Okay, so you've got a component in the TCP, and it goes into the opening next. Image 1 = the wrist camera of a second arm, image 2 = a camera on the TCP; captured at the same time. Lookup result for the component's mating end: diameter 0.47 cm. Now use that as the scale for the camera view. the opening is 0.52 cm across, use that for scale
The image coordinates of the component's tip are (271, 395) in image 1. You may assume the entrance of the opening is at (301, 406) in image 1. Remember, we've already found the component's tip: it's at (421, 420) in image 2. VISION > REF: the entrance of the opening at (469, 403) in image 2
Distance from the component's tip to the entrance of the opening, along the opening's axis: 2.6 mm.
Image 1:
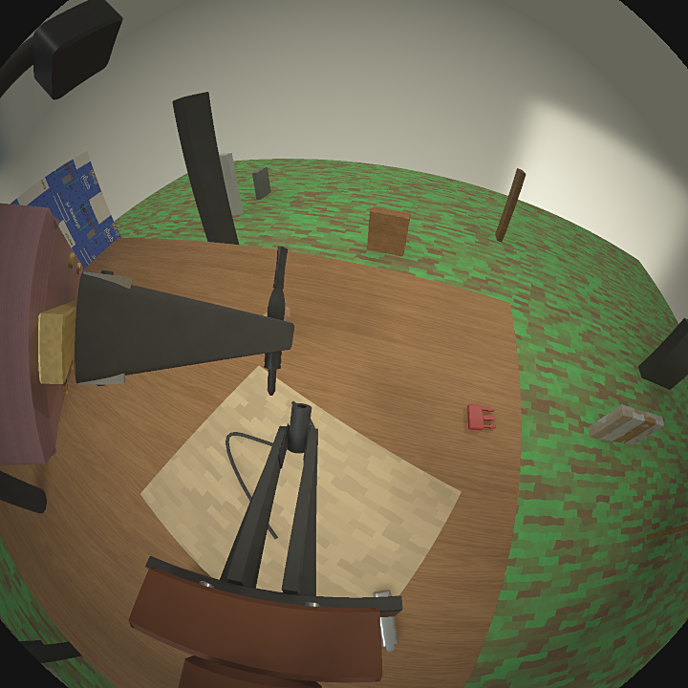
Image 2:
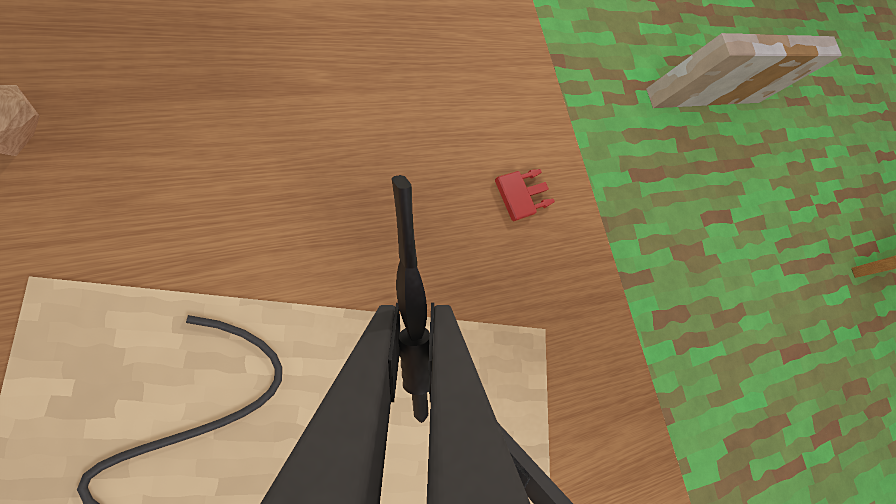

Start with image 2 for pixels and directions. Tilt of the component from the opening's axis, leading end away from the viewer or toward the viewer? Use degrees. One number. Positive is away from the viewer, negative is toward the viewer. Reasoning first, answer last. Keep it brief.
If it were straight, the component would be seen about 45° from end-on
It's seen about 42° from end-on
Its rear end leans 45 - 42 = 3° toward the viewer, so its leading end points away from the viewer
Answer: 3
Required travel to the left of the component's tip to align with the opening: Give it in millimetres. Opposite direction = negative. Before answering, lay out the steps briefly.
Leading end at (421, 420), opening at (469, 403)
Gap along the axis ≈ 2.6 mm
Pushed straight in, it lands at (421, 426)
Its miss has a component of 47.7 px to the left
Scale that way ≈ 3.11 px/mm
Offset = 47.7 / 3.11 = 15.3 mm
Answer: -15.3
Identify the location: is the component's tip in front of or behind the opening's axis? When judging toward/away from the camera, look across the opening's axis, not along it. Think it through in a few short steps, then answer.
Image 2: leading end at (421, 420), opening at (469, 403)
Image 1: leading end at (271, 395), opening at (301, 406)
Let g be the gap along the axis, d the offset away from image 2's camera, and s the offset to the right in image 2
s ≈ -15.3 mm
In image 2 it looks -5.5 mm out along the axis: 0.73 g + 0.69 d + 0.04 s = -5.5
In image 1 it looks -17.9 mm across the axis (right is positive): 0.71 d + 0.71 s = -17.9
Solving: g = 2.7 mm, d = -9.9 mm
Answer: In front
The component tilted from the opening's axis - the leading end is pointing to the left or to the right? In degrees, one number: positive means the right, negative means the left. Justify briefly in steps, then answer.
Leading end at (421, 420)
50 mm back along its center line: (410, 289)
If it were straight, that would be at (417, 284)
The difference has a component of 6.6 px to the left
At about 3.73 px/mm, that's 6.6 / 3.73 = 1.8 mm
Its rear end leans asin(1.8 / 50) = 2° that way, so its leading end points to the right
Answer: 2
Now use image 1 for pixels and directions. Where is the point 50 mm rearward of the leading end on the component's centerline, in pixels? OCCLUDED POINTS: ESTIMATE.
(276, 304)
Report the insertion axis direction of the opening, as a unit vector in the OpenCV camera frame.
[-0.15, 0.99, 0.07]
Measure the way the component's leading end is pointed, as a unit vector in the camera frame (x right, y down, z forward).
[-0.09, 0.99, 0.09]
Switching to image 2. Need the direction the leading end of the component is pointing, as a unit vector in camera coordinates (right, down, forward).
[0.04, 0.85, 0.53]
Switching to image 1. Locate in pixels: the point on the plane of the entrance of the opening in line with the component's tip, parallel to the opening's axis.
(270, 399)
